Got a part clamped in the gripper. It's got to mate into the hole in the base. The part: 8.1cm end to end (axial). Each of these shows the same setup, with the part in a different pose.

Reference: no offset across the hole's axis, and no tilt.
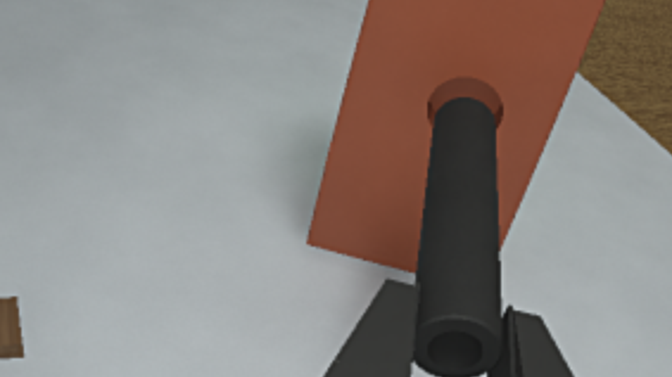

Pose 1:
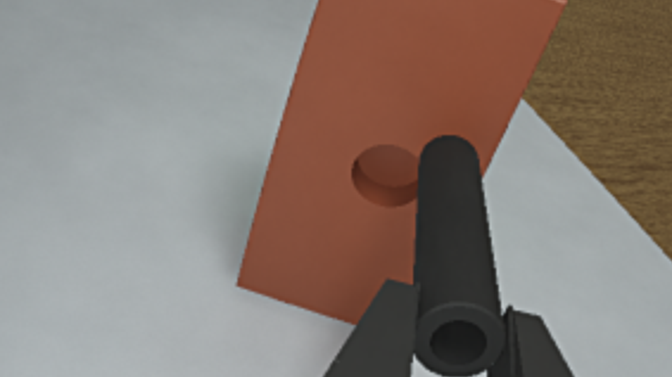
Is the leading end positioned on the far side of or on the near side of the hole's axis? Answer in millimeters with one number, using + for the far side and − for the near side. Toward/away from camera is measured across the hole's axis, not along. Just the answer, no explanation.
-9

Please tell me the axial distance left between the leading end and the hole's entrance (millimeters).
3 mm

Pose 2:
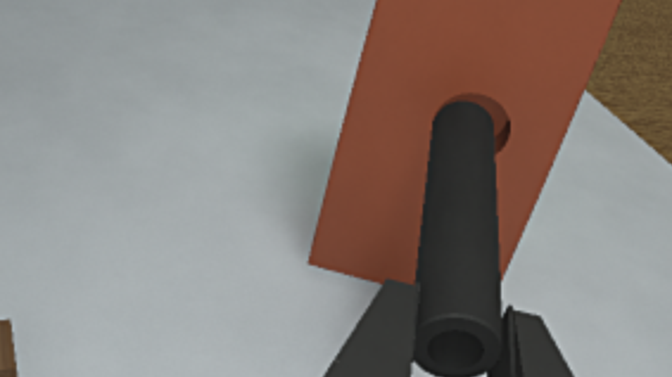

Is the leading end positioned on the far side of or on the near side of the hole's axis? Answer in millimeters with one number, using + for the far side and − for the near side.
0

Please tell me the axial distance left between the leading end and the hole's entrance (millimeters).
1 mm
